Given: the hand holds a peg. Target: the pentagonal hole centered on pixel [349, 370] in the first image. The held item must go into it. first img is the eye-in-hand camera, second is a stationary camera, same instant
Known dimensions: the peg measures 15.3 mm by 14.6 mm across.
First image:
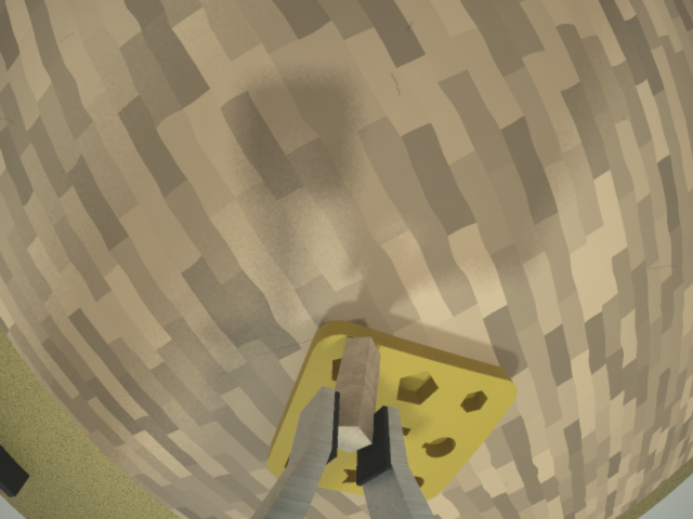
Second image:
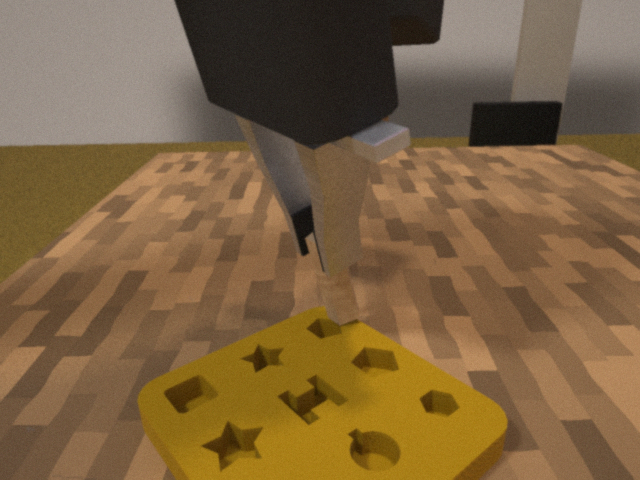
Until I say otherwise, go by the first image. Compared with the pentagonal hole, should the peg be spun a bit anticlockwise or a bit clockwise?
anticlockwise
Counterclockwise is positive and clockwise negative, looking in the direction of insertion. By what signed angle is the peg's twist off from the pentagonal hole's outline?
-6°
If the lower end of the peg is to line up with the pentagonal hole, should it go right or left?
Left
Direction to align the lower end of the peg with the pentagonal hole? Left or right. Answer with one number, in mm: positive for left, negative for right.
5.5
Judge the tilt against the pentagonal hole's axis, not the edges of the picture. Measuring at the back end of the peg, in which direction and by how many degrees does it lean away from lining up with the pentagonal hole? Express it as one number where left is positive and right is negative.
+11°
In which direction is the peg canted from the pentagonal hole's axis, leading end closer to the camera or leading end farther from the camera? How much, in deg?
Closer, 7°
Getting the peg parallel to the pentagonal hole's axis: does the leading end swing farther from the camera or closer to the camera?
Farther
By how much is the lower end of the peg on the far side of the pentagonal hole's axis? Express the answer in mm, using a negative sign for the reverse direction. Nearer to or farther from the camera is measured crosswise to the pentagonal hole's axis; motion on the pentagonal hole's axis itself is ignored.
-10.8
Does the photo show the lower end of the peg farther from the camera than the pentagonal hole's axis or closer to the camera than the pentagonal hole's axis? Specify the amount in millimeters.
Closer, 10.8 mm
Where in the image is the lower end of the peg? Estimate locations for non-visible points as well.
(360, 350)
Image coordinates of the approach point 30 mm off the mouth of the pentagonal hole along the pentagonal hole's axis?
(353, 420)
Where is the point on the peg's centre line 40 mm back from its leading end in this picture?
(347, 431)
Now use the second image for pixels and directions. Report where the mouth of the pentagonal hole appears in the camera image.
(325, 327)
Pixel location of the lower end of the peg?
(345, 314)
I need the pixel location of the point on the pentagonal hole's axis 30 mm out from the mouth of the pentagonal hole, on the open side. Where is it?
(324, 268)
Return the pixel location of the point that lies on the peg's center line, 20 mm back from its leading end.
(335, 278)
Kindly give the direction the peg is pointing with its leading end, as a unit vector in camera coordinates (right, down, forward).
[0.24, 0.87, 0.43]
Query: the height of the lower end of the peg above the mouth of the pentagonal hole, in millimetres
1.9 mm
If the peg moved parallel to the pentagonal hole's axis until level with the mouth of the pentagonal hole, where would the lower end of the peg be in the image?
(345, 318)
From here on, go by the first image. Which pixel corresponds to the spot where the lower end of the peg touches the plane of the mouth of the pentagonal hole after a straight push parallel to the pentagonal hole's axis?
(360, 347)
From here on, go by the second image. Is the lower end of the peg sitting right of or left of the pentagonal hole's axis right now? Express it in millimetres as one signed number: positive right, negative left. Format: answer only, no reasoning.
9.2
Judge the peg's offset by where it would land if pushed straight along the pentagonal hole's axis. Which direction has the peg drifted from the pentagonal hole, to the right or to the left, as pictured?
It has drifted to the right.
